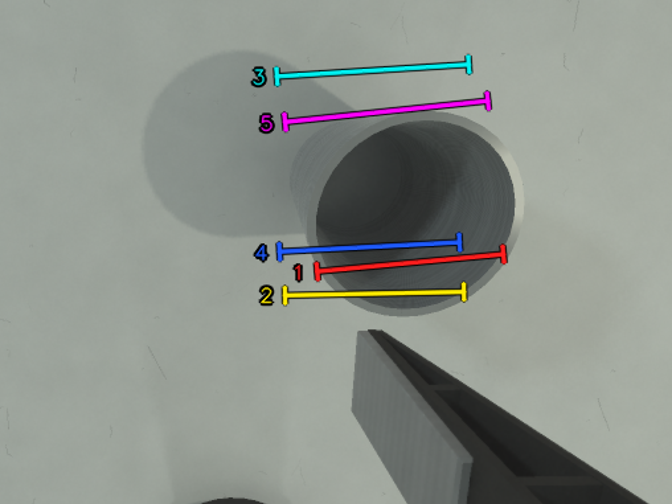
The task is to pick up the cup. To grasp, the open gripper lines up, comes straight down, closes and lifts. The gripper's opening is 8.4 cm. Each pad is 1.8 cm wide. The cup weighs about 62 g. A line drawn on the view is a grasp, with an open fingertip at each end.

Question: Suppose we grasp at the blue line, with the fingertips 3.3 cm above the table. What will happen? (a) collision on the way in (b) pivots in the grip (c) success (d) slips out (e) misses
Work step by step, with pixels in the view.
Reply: Open fingertips: [279, 251] and [459, 242]
Way in: clear.
The fingers overlap it by 4.3 cm from their tips.
Width at the pads: 7.2 cm
Once gripped, the pads press on it about 15° from head-on.
Weight: about 62 g
Center of mass: [373, 193], 2.8 cm horizontally from the middle of where it's gripped
The pads can hold that.
Answer: c
